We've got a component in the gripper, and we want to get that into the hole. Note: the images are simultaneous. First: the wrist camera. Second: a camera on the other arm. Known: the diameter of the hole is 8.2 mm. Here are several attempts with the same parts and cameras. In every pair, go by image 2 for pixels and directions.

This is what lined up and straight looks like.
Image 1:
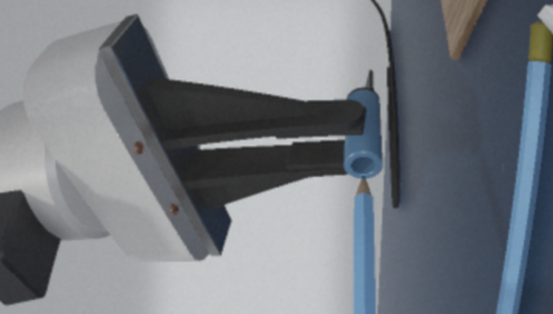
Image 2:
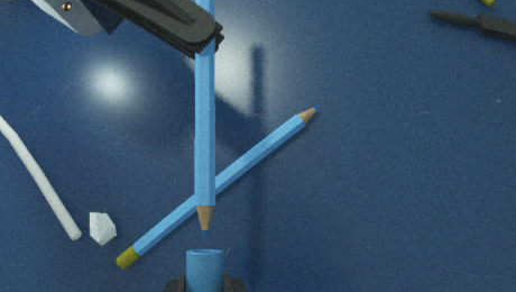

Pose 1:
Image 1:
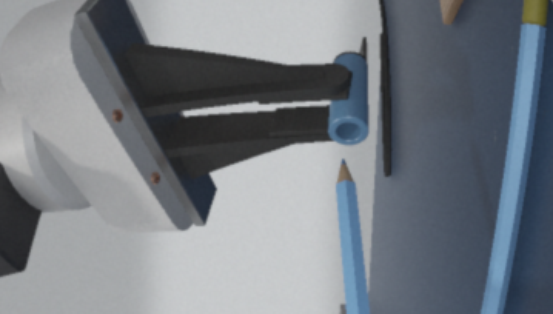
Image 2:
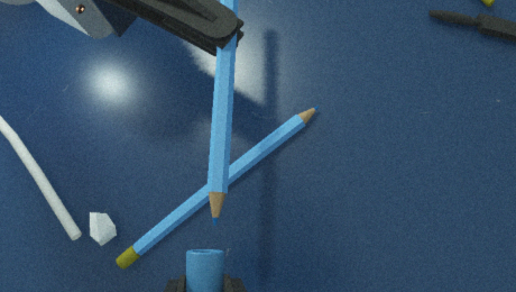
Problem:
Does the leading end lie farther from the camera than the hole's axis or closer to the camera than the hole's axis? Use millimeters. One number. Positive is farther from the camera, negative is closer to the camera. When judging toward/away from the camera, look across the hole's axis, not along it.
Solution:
-2

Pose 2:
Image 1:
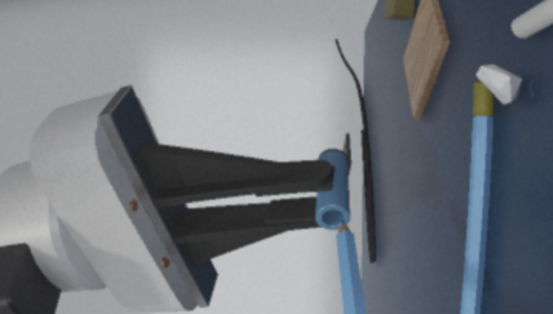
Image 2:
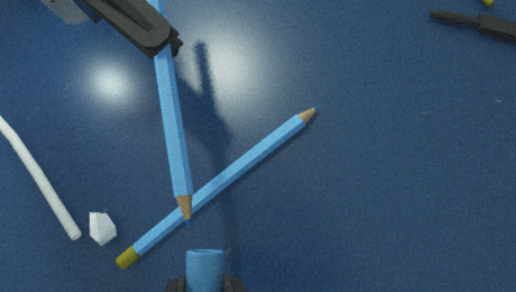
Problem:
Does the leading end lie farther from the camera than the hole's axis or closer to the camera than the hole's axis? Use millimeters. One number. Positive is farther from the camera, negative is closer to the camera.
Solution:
5

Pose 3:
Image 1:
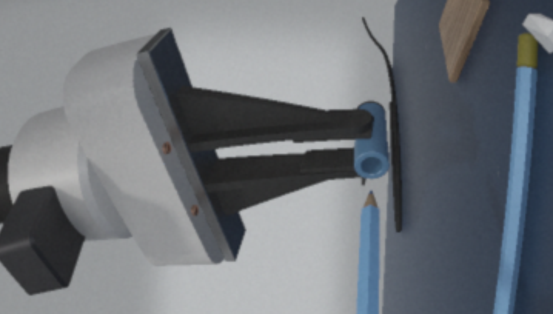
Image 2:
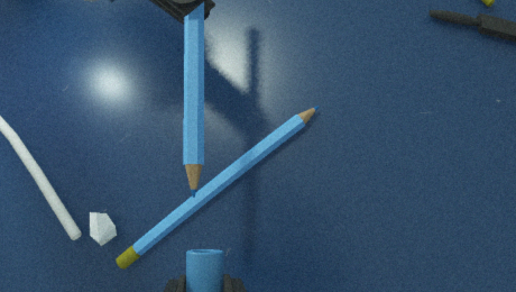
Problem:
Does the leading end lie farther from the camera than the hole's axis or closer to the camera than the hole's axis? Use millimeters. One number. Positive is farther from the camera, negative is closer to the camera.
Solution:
0
